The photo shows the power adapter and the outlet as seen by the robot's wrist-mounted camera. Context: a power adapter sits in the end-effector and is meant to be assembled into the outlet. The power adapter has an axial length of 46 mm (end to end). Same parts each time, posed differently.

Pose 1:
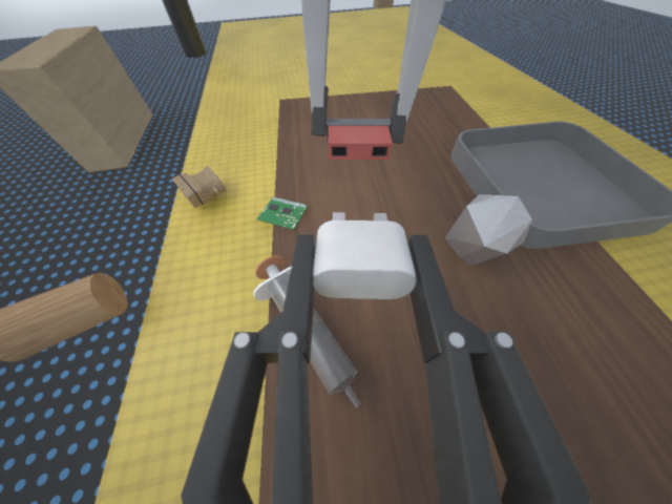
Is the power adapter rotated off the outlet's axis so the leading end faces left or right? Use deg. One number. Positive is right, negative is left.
0

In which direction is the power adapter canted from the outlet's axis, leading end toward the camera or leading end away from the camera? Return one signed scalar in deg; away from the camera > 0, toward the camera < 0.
7
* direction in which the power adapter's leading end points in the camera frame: [0.02, -0.74, 0.68]

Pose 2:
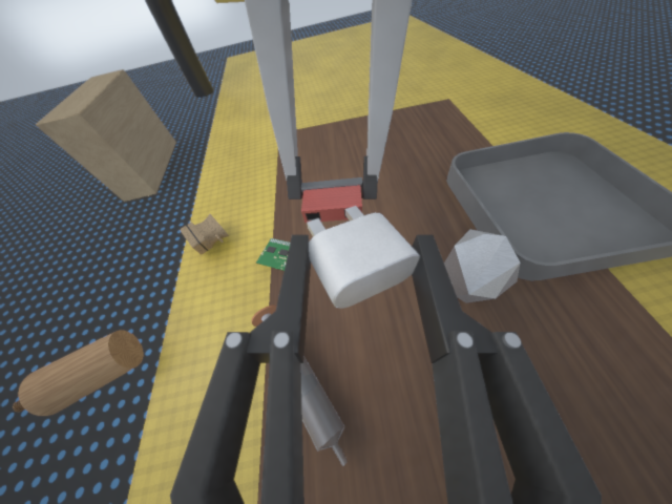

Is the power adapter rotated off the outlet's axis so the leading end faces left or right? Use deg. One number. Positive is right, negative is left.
-26

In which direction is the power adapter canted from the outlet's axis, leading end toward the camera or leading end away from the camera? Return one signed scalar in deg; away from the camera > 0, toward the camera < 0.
3
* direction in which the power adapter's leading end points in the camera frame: [-0.44, -0.70, 0.56]

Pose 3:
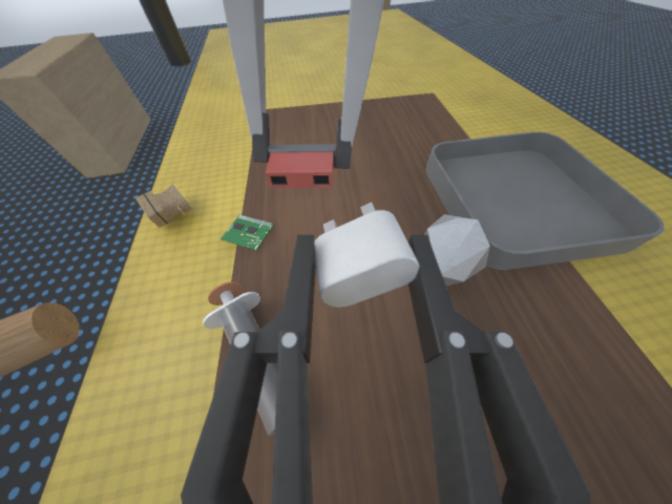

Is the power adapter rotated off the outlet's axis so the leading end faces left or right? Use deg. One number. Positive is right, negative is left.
-8

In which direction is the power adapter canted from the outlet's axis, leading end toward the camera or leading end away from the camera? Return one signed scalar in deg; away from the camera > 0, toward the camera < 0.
7
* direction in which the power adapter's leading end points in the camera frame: [-0.16, -0.73, 0.67]

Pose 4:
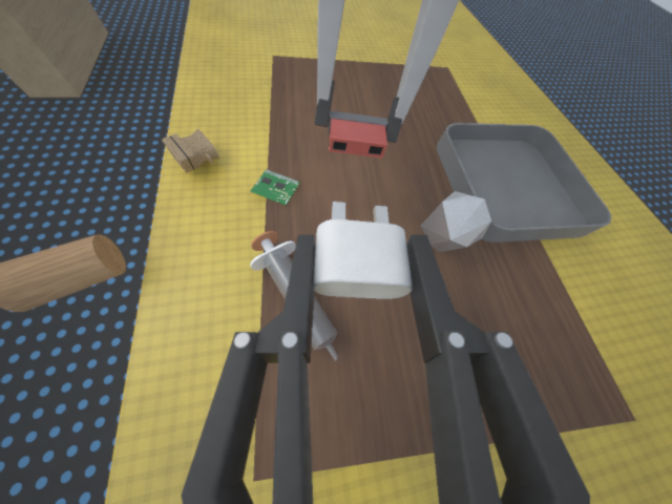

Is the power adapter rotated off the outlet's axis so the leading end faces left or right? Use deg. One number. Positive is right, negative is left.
0

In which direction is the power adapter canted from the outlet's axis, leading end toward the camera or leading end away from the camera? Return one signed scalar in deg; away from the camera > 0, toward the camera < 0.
0
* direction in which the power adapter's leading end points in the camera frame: [0.02, -0.89, 0.46]

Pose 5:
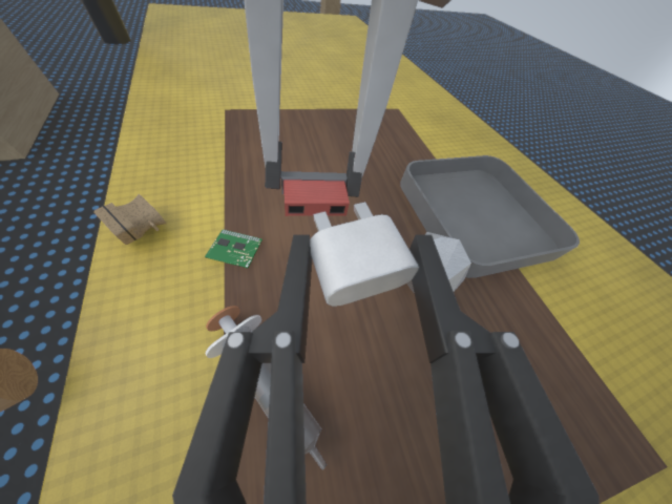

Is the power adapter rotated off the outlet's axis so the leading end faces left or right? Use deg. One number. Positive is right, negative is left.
-10

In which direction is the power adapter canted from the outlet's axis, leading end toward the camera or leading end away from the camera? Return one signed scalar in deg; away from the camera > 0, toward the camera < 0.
-3
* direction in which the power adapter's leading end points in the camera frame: [-0.31, -0.81, 0.50]

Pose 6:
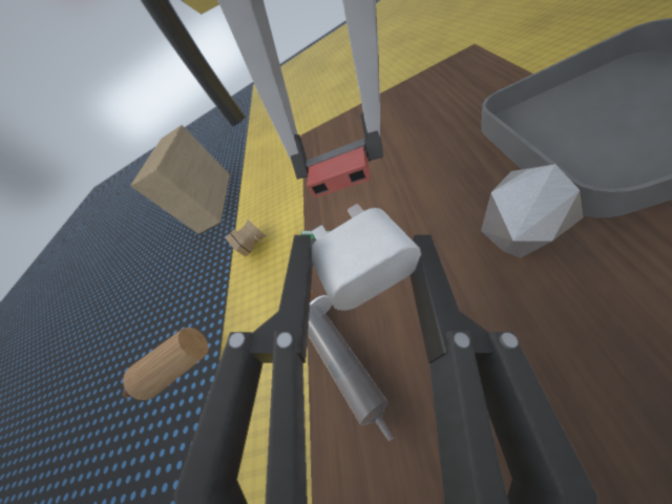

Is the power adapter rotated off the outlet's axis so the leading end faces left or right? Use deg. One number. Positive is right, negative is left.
-23

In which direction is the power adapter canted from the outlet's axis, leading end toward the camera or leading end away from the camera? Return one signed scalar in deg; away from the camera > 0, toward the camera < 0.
9
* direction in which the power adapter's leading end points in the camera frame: [-0.38, -0.64, 0.66]

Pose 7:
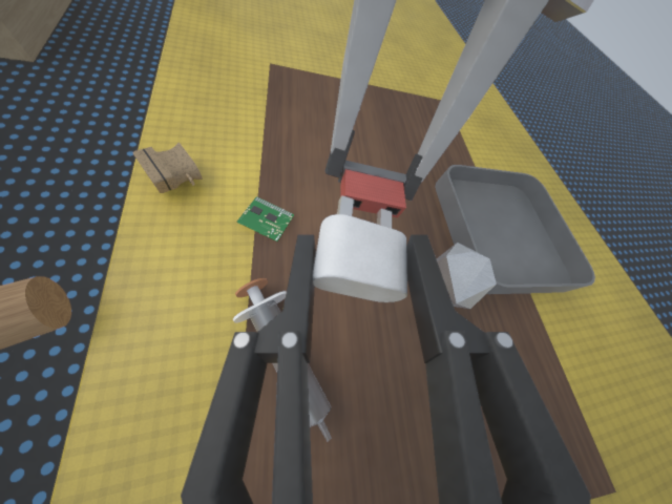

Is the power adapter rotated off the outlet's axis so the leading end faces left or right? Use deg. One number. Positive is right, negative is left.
5

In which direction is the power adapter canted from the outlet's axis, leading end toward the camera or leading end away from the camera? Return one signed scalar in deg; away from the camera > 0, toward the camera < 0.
-1
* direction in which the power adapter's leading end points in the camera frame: [0.11, -0.89, 0.44]

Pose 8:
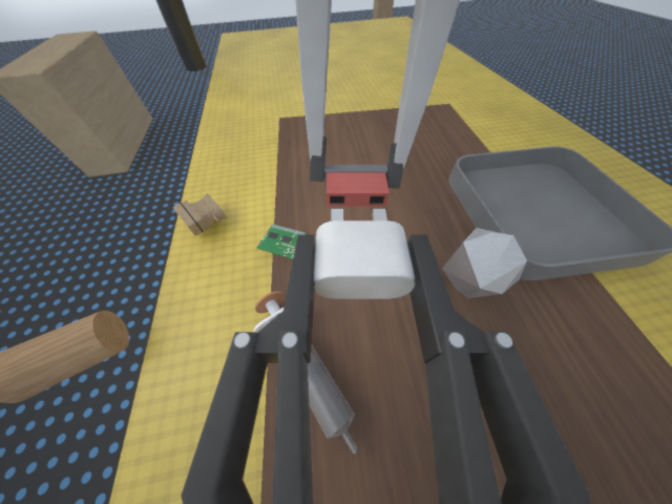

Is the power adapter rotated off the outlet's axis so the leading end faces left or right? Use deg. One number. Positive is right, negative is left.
0

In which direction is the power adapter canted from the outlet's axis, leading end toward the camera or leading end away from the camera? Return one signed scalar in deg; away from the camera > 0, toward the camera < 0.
0
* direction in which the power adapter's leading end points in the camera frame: [0.00, -0.81, 0.58]
